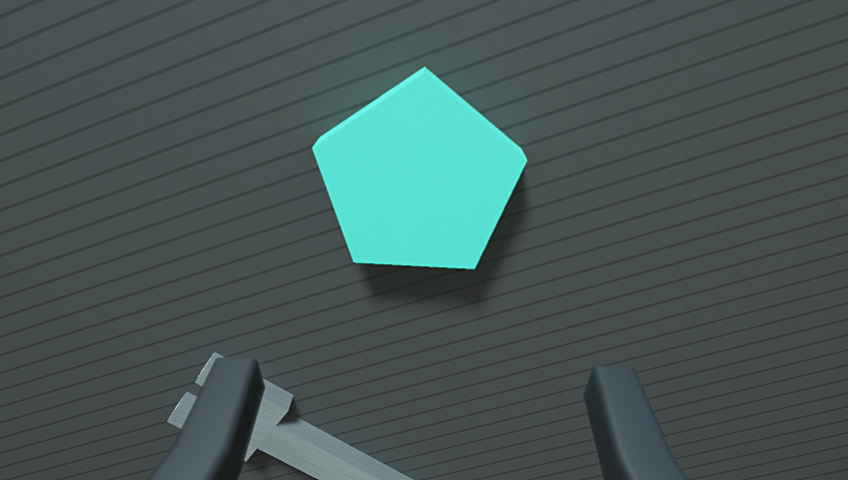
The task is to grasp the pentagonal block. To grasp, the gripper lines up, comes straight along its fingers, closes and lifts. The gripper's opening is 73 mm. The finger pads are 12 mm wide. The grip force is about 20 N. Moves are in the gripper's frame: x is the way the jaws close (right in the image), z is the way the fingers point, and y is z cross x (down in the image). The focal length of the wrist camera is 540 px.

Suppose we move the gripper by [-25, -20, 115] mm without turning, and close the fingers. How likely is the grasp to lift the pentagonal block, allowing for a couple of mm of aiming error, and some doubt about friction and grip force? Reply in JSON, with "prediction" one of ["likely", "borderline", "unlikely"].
{"prediction": "unlikely"}
